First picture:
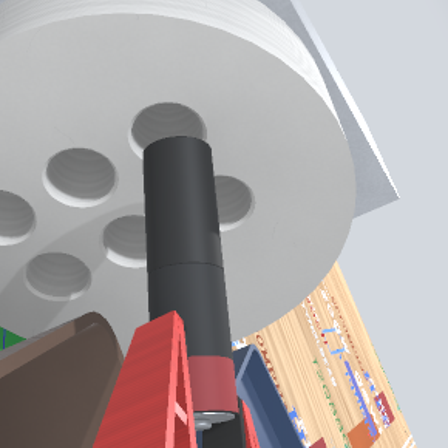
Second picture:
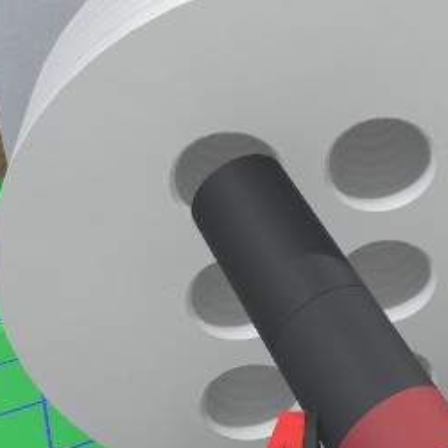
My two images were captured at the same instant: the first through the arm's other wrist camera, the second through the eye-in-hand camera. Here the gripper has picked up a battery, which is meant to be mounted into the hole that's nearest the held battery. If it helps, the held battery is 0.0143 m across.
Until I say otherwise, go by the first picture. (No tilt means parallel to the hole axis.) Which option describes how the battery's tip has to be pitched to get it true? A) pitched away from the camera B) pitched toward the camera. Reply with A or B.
A
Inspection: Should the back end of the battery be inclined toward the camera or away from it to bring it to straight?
The back end should be inclined 25.3° toward the camera.
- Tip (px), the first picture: (176,151)
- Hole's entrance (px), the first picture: (167,135)
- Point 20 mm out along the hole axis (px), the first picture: (167,197)
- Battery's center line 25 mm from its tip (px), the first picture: (185,270)
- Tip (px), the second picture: (237,192)
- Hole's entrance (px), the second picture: (228,180)
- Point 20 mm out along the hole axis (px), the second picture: (228,274)
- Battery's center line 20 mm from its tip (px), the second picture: (302,295)
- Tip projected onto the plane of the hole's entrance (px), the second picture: (237,171)
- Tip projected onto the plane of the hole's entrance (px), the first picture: (176,137)
